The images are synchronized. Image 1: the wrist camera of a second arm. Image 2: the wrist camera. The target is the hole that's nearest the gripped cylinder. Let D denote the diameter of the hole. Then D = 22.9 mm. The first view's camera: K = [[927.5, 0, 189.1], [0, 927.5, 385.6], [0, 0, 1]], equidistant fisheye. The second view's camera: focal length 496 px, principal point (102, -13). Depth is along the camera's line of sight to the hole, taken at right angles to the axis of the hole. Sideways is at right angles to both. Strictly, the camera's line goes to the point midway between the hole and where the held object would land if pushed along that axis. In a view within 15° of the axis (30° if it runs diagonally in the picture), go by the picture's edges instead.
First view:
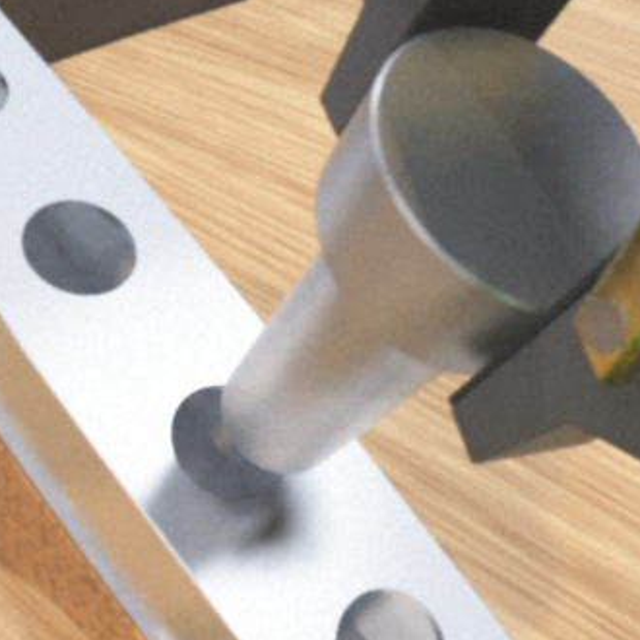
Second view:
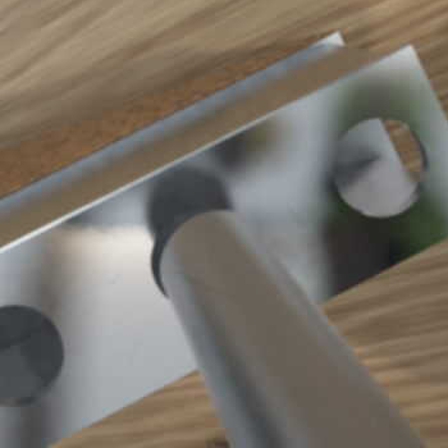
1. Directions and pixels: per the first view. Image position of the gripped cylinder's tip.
(284, 409)
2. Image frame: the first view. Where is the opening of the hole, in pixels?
(230, 440)
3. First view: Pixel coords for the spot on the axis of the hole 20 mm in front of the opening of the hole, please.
(273, 388)
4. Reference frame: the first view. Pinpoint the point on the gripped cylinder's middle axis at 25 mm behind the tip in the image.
(334, 359)
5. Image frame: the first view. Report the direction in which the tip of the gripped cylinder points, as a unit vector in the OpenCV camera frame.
[-0.20, 0.32, 0.93]
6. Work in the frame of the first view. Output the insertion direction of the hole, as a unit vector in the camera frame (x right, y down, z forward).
[-0.31, 0.46, 0.83]
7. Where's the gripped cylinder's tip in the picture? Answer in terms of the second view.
(212, 261)
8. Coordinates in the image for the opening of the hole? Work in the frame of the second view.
(200, 260)
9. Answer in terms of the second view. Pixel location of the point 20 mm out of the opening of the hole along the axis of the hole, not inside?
(224, 317)
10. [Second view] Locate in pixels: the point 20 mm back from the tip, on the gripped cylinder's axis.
(260, 342)
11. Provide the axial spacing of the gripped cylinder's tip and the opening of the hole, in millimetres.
11.5
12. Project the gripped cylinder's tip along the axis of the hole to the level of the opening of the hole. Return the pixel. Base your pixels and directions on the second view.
(199, 234)
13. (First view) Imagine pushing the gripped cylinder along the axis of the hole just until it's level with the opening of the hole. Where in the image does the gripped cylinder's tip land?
(259, 437)
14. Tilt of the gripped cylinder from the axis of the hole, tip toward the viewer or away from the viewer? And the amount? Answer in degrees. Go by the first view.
12 deg away
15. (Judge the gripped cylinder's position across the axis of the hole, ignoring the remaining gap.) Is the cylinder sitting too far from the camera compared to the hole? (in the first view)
Yes
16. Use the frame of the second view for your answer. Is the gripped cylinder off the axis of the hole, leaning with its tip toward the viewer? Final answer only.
yes
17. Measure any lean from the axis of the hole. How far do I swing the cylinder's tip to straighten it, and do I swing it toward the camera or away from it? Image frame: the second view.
11°, away from the camera
